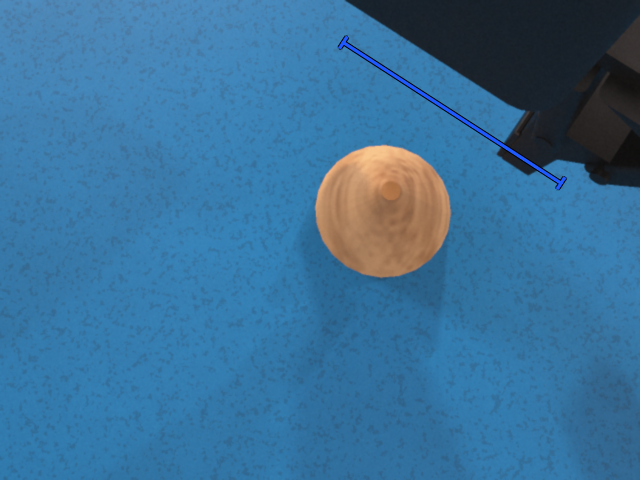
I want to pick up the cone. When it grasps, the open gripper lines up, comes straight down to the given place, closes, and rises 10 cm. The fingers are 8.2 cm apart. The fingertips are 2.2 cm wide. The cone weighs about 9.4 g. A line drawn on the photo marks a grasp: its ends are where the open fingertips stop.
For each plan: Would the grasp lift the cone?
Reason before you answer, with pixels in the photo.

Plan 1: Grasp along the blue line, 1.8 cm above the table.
Open fingertips: (343, 42) and (561, 183)
Way in: clear.
Between the pads: nothing. They close 1.4 cm to the side of it.
Answer: No.
